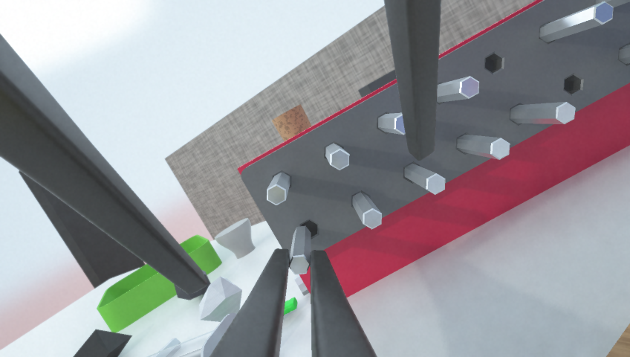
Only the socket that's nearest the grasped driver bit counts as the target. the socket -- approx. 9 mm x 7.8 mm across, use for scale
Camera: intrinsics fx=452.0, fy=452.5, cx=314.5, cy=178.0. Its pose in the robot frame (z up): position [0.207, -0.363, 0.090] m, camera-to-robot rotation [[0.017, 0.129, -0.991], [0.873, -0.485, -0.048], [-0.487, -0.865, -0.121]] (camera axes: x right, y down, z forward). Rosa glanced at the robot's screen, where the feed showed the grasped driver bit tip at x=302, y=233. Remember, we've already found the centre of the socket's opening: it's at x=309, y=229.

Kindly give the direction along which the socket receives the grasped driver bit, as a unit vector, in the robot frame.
[-1.00, 0.00, 0.00]
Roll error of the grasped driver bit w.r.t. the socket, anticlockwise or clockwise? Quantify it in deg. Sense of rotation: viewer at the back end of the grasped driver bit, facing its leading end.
22° clockwise
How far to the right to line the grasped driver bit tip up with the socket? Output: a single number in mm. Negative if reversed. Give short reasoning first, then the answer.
Leading end at x=302, y=233, socket at x=309, y=229
Gap along the axis ≈ 0.2 mm
Pushed straight in, it lands at x=302, y=233
Its miss has a component of 7.3 px to the left
Scale that way ≈ 2.08 px/mm
Offset = 7.3 / 2.08 = 3.5 mm
Answer: 3.5
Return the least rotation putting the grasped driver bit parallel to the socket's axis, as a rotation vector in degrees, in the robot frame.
[0, 1, 0]
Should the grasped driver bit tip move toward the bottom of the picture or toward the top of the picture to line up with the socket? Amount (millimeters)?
1.9 mm up
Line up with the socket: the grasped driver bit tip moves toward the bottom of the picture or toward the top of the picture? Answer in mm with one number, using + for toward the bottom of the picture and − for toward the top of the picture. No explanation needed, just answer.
-1.9
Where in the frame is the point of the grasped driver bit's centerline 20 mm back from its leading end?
x=301, y=244
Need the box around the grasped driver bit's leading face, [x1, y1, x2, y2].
[294, 226, 309, 240]
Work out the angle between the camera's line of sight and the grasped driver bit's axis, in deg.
14
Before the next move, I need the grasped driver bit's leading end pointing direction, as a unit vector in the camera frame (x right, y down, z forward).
[-0.01, -0.12, 0.99]
